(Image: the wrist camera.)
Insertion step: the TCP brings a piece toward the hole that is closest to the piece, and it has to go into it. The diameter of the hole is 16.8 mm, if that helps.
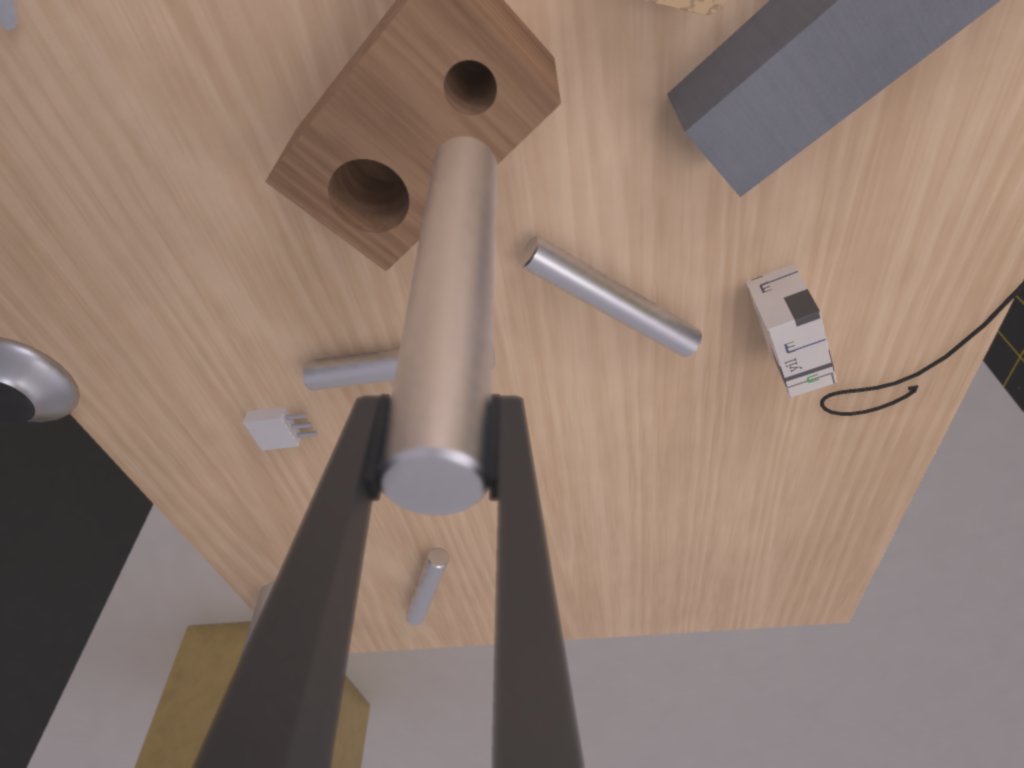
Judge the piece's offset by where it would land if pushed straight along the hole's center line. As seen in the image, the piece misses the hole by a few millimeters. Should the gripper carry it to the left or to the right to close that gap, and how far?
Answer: To the left, 1 mm
